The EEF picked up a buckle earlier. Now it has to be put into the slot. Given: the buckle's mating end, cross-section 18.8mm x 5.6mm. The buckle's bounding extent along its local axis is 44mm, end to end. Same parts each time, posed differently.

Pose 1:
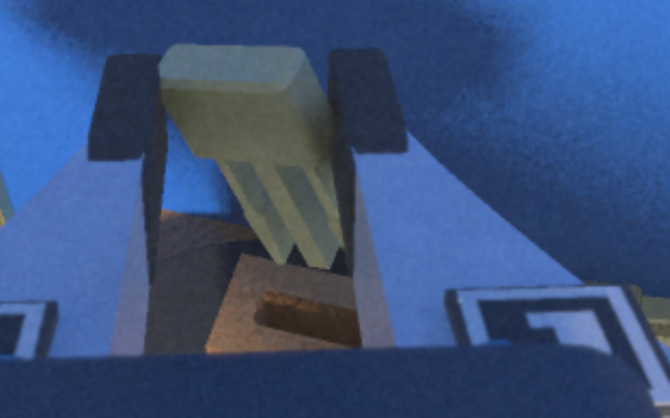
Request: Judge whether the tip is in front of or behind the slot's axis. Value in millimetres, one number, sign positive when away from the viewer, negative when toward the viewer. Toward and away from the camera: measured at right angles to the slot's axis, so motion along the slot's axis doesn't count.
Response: -1
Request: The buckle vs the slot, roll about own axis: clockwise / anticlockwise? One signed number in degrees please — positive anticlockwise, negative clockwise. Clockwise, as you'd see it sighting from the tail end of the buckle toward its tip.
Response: -6

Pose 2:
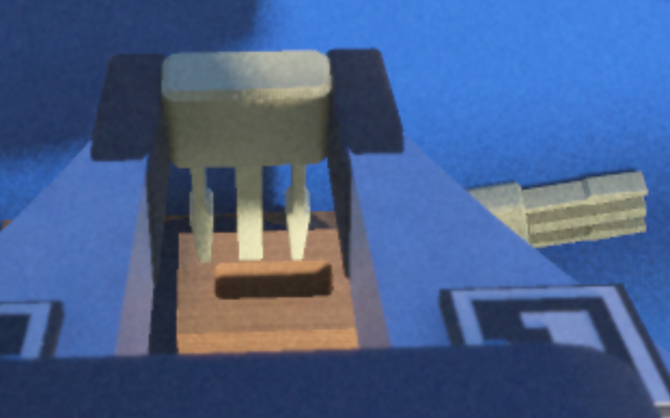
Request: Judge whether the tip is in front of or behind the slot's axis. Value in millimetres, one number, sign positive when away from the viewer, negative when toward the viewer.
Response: 0
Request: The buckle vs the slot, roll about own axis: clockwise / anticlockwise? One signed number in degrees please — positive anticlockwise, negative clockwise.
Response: 0

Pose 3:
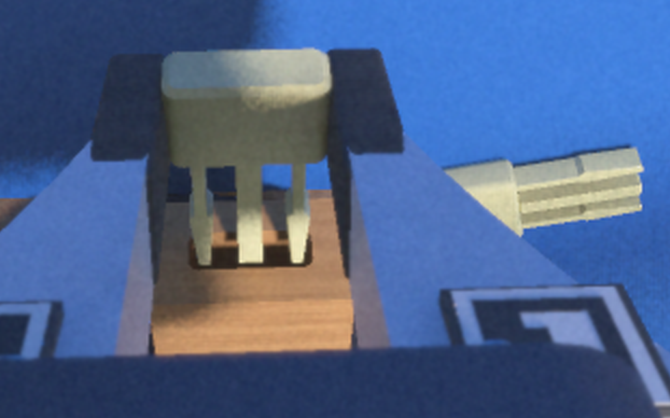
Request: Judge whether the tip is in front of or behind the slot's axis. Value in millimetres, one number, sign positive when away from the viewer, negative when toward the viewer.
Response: 0
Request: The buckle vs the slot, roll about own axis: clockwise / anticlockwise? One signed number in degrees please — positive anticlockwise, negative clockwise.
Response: 0

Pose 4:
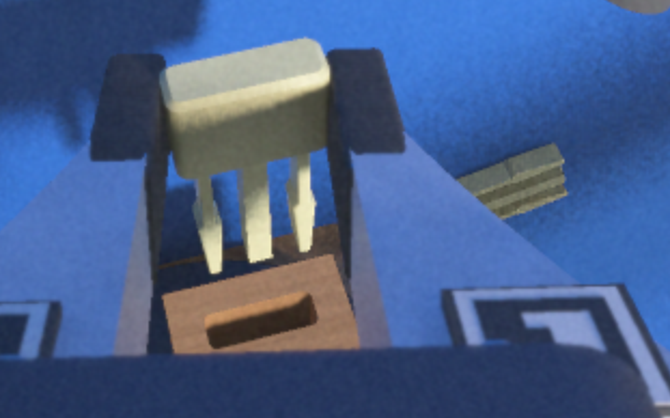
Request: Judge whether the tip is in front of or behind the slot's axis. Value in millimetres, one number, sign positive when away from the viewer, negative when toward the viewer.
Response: -1
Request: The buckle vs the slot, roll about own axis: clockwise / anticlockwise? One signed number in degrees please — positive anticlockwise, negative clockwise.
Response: 0

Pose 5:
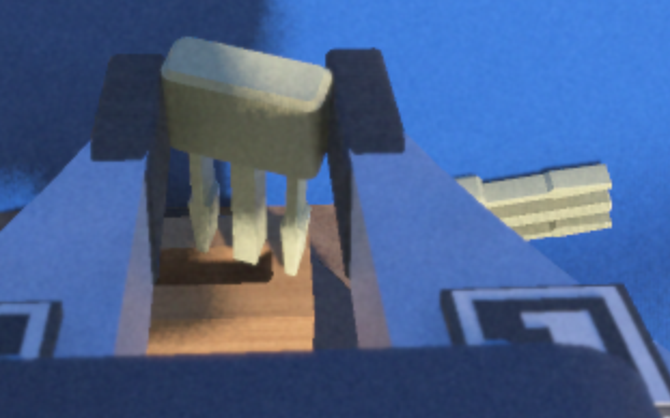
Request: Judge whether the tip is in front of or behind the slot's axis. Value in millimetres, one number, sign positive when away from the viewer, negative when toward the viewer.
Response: 2
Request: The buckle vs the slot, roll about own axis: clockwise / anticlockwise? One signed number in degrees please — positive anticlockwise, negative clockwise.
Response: -19

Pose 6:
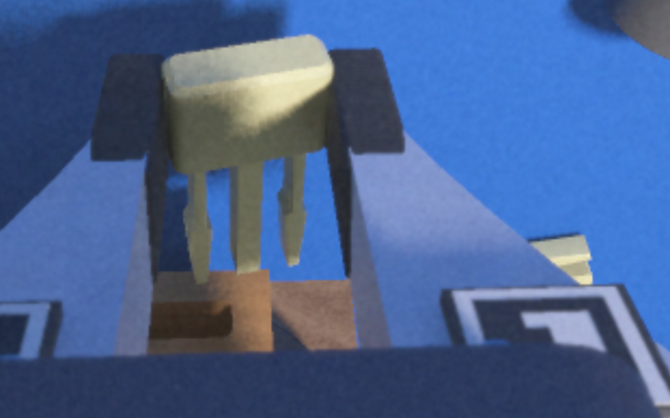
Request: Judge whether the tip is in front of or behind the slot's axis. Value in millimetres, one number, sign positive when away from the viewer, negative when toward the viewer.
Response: 7
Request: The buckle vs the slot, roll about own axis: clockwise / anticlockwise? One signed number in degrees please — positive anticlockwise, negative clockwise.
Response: 13
